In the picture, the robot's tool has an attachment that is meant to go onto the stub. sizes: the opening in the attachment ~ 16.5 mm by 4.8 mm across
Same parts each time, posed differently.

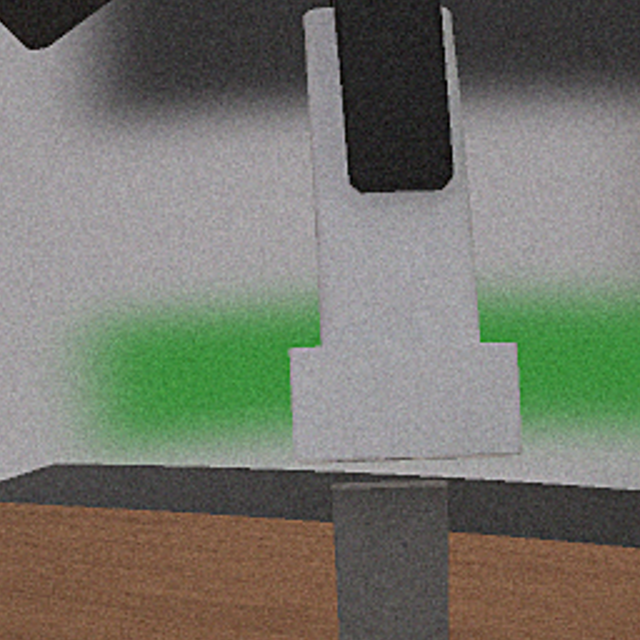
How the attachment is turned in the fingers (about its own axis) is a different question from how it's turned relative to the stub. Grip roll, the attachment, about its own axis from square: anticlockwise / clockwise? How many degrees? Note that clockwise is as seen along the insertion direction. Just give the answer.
0°

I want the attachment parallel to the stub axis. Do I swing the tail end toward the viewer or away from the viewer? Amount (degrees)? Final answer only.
toward, 12°

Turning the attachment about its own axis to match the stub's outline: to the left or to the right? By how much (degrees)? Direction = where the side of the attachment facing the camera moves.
left, 3°

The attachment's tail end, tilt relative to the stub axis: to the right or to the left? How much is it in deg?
0°

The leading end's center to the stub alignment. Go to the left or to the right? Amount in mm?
left, 2.1 mm
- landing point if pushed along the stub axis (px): (406, 499)

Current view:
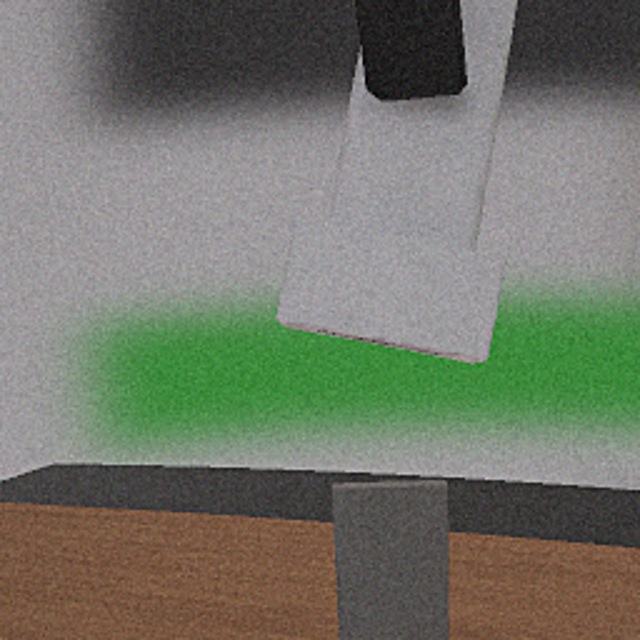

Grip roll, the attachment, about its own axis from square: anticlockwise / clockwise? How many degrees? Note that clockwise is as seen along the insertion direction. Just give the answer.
anticlockwise, 17°

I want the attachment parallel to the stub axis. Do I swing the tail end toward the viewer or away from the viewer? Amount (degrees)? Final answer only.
toward, 6°

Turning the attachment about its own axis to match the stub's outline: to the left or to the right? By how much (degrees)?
0°

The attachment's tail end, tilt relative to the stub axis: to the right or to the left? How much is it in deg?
right, 13°

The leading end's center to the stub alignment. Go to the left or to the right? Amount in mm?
right, 0.3 mm
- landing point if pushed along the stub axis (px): (387, 483)

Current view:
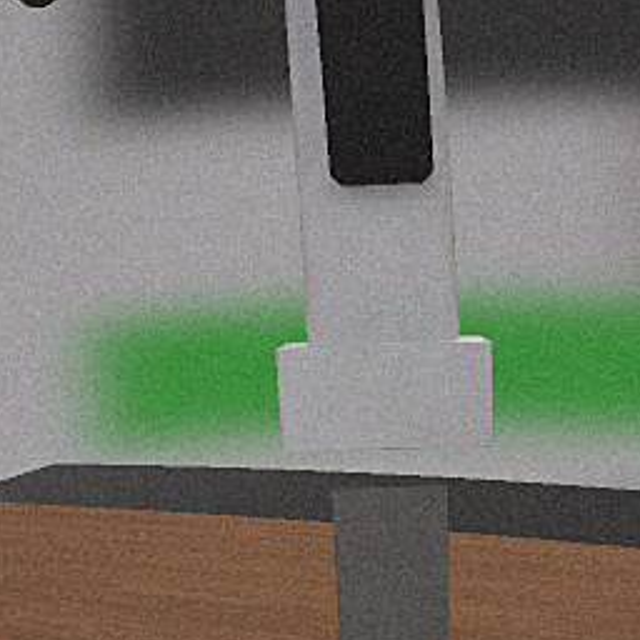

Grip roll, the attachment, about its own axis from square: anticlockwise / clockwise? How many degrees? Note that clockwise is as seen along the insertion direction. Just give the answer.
0°

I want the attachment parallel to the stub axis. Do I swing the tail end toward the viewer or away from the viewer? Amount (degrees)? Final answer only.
0°

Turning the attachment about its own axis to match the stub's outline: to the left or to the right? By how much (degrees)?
0°

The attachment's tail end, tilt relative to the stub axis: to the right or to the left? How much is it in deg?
0°

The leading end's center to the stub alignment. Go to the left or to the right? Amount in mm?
0.0 mm
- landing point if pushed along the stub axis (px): (389, 484)

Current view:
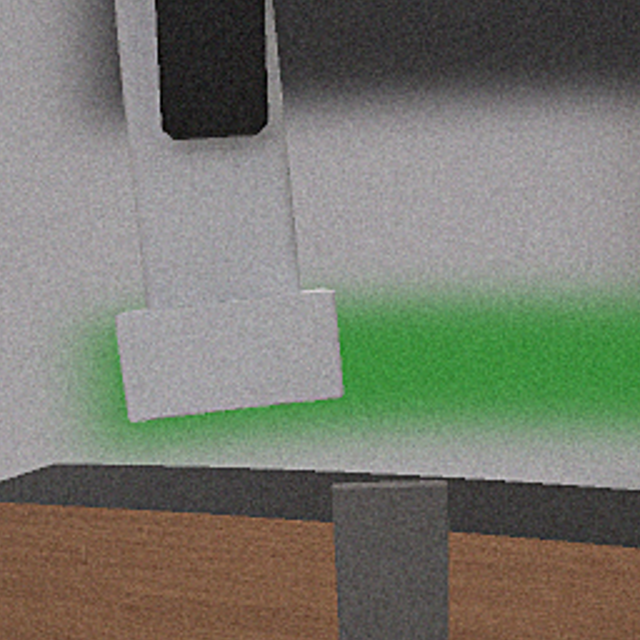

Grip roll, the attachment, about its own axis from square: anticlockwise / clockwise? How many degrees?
clockwise, 1°

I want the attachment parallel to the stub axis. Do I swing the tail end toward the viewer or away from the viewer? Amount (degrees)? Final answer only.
away, 2°

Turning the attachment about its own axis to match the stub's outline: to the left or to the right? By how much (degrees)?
left, 10°

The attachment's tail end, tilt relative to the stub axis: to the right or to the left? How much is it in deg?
left, 2°

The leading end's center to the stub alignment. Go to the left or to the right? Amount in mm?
right, 19.3 mm
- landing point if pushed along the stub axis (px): (243, 495)
